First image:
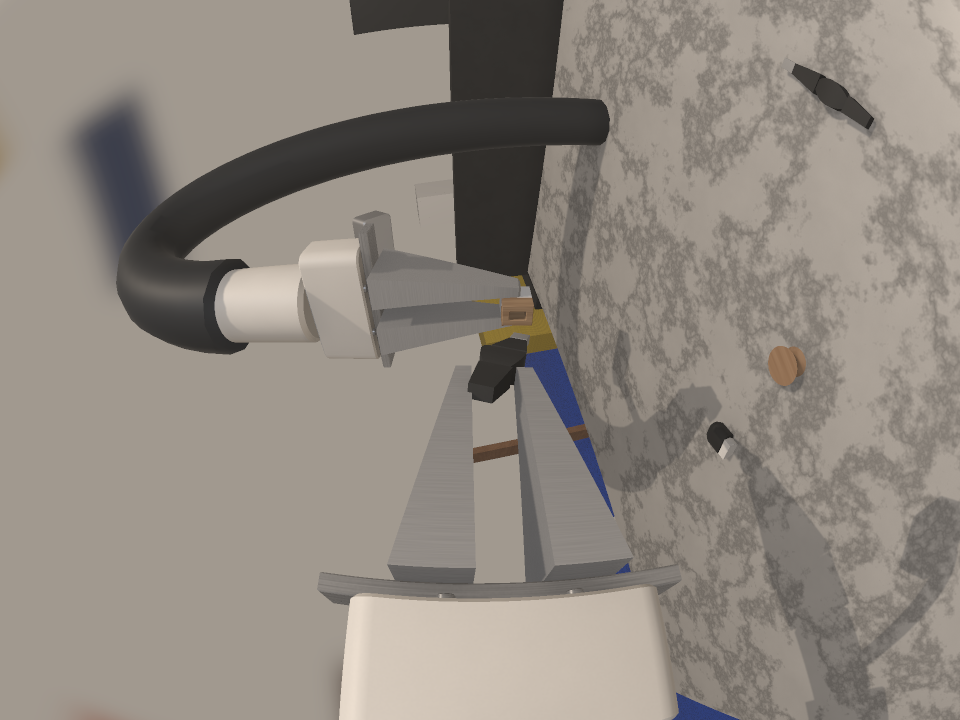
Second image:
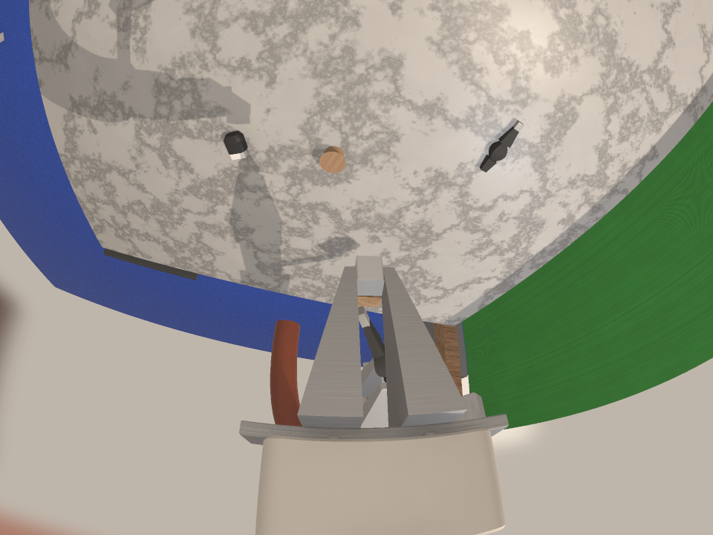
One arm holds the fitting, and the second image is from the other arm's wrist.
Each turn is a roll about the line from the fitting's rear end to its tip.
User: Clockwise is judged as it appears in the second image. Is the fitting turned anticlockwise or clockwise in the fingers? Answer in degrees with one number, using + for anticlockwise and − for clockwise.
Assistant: 4
